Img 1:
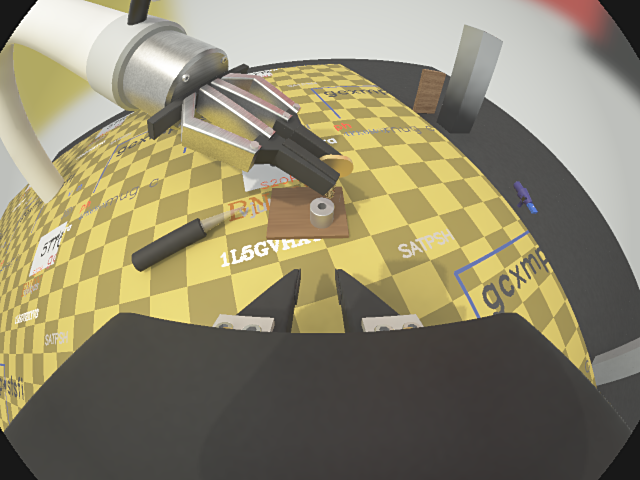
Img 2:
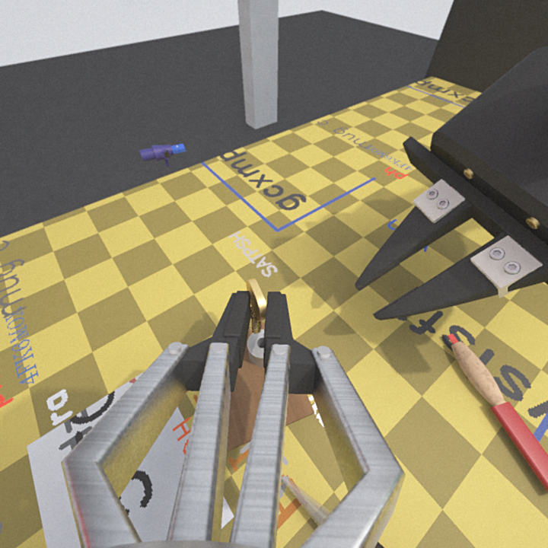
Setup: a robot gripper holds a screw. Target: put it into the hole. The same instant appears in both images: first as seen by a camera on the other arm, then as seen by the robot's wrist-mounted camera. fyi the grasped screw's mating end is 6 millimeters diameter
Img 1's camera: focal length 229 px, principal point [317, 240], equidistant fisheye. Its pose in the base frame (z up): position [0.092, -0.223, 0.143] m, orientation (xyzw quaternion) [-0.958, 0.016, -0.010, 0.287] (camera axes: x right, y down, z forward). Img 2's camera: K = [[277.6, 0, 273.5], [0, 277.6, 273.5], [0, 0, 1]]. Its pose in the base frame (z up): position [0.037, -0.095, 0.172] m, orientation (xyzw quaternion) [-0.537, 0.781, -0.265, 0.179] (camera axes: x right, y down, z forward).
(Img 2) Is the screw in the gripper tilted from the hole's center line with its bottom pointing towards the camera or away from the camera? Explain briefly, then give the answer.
Bottom at [256, 329]
30 mm back along its center line: [256, 296]
If it were straight, that would be at [253, 301]
The difference has a component of 5.1 px away from the camera
At about 1.77 px/mm, that's 5.1 / 1.77 = 2.9 mm
Its tail end leans asin(2.9 / 30) = 6° that way, so its bottom points towards the camera
Answer: towards
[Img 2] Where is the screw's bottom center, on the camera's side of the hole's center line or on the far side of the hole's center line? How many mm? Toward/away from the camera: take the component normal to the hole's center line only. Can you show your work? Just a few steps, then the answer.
Img 2: bottom at [256, 329], hole at [262, 342]
Img 1: bottom at [329, 195], hole at [322, 206]
Let g be the gap along the axis, d the offset away from img 2's camera, and s the offset to the right in img 2
s ≈ -3.0 mm
In img 2 it looks 7.5 mm out along the axis: 0.4 g + 0.92 d + 0.02 s = 7.5
In img 1 it looks 7.8 mm out along the axis: 0.67 g - 0.14 d - 0.73 s = 7.8
Solving: g = 9.2 mm, d = 4.2 mm
Answer: 4.2 mm to the far side
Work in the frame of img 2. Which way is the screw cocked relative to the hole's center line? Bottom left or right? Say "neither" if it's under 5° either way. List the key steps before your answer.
Bottom at [256, 329]
30 mm back along its center line: [256, 296]
If it were straight, that would be at [253, 301]
The difference has a component of 3.6 px right
At about 2.1 px/mm, that's 3.6 / 2.1 = 1.7 mm
Its tail end leans asin(1.7 / 30) = 3° that way, so its bottom points left
Answer: neither
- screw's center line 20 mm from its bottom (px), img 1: [333, 174]
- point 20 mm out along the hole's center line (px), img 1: [322, 185]
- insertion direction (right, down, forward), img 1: [-0.01, 0.55, 0.84]
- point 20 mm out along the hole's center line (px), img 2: [261, 327]
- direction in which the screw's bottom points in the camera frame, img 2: [-0.05, 0.68, 0.73]
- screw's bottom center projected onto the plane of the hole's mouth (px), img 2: [256, 336]
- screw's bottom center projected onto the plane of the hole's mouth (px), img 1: [328, 204]
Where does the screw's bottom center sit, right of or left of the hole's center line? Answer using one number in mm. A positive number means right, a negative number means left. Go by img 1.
4.6
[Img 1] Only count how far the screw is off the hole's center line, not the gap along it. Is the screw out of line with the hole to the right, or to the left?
right
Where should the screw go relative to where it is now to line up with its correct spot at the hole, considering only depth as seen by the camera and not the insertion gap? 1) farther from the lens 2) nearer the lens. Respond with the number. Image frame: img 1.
2
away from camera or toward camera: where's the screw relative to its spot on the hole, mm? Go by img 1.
away from camera, 2.3 mm
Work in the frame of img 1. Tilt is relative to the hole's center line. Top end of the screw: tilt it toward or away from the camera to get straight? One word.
away
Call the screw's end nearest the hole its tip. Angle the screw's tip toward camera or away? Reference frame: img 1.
toward
